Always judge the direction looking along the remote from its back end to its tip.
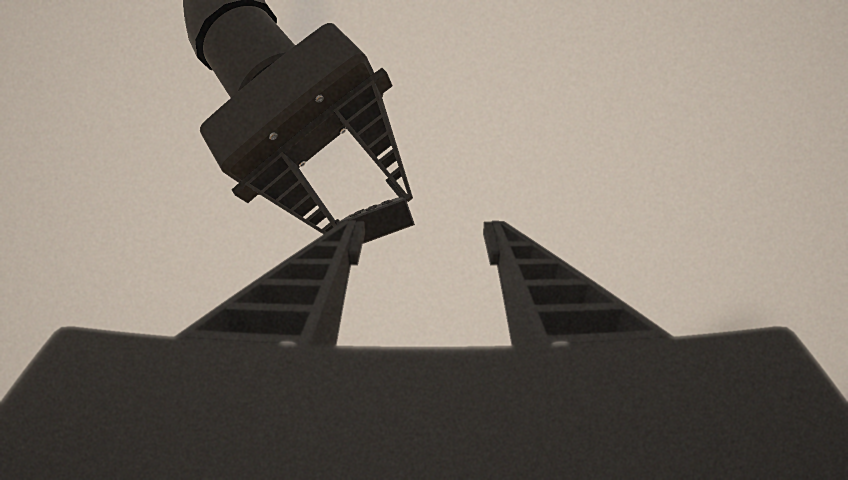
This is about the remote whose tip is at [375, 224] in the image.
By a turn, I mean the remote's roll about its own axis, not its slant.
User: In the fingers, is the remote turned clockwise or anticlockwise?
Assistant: Anticlockwise
